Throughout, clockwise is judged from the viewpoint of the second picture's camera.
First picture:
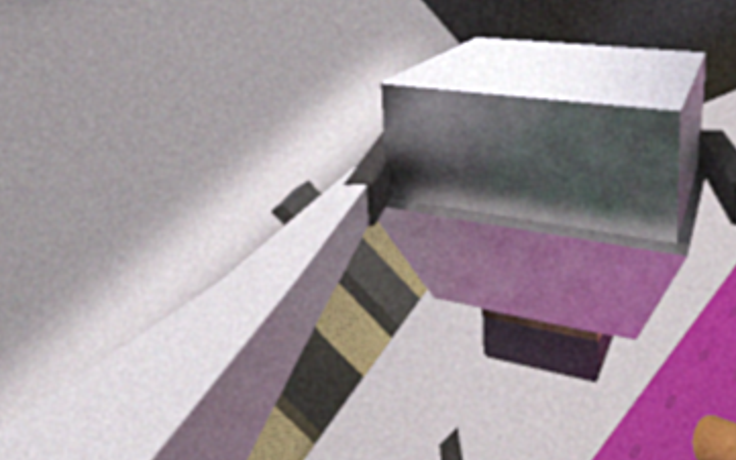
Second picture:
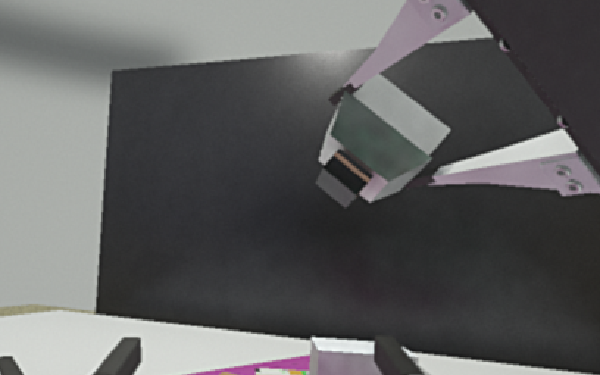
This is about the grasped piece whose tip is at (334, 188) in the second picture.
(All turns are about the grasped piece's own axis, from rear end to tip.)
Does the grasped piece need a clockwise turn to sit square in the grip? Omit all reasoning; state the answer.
Yes
